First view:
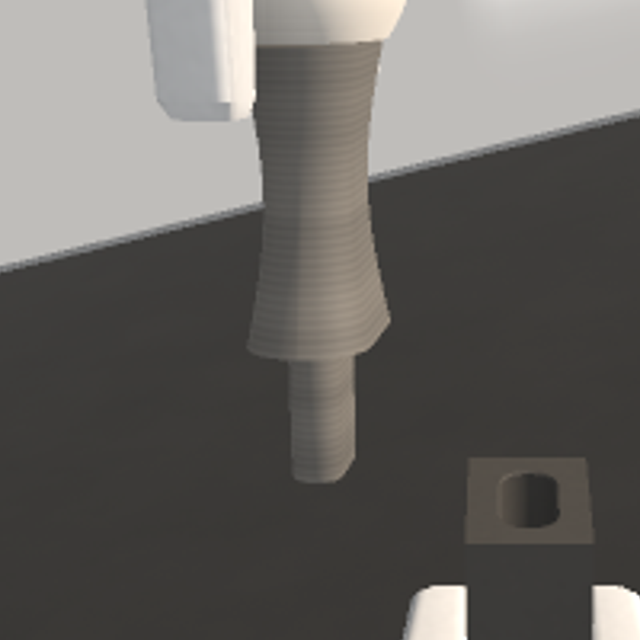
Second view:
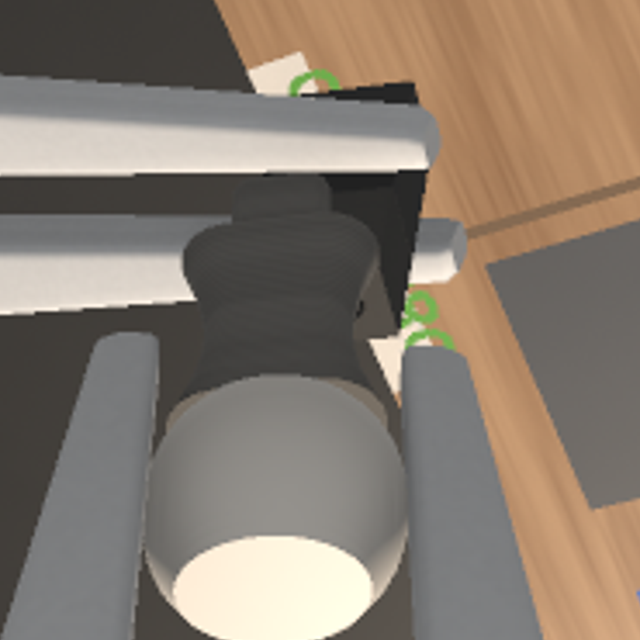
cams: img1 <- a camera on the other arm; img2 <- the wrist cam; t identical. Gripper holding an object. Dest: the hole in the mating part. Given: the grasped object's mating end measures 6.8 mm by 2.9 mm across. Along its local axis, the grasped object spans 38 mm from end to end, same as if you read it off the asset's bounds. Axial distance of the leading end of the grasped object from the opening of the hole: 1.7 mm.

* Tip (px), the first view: (324, 466)
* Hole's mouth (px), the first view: (528, 498)
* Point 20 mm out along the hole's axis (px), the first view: (529, 167)
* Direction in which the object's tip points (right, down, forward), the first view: [0.02, 0.97, 0.25]
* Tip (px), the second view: (281, 191)
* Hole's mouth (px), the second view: (316, 306)
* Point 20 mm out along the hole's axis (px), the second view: (270, 502)
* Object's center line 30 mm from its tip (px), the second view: (274, 492)
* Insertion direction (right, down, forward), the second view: [0.22, -0.55, 0.80]
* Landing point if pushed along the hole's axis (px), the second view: (285, 176)
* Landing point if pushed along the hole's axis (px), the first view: (326, 493)

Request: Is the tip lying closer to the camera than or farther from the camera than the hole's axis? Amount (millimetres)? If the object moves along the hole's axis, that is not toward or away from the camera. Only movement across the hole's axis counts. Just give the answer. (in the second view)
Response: Closer, 11.1 mm

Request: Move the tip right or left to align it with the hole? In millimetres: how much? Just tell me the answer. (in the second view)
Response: Right, 4.4 mm

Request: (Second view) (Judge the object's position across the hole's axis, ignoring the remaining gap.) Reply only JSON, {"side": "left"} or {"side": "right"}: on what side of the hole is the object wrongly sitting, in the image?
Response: {"side": "left"}

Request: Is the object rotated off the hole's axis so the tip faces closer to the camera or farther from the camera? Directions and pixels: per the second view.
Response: Farther

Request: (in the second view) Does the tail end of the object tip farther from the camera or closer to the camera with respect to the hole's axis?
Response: Closer

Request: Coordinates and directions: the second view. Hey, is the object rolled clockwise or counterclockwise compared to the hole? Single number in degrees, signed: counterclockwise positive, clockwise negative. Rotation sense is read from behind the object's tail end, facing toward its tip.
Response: -5.7

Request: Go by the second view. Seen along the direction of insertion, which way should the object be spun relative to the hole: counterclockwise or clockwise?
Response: It should be spun counterclockwise.

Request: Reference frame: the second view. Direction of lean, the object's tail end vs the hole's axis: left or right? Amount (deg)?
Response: Right, 8.1°

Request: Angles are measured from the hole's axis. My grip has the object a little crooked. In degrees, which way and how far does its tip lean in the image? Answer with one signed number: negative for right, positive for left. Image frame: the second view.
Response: 8.1°

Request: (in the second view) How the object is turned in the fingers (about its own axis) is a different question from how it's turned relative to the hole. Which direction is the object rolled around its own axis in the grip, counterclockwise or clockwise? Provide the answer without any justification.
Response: Counterclockwise

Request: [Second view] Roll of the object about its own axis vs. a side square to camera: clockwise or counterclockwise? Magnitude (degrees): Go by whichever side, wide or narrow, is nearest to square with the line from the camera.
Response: Counterclockwise, 9.8°

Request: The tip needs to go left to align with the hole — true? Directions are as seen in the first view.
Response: No

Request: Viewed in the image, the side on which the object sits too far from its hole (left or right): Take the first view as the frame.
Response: Left
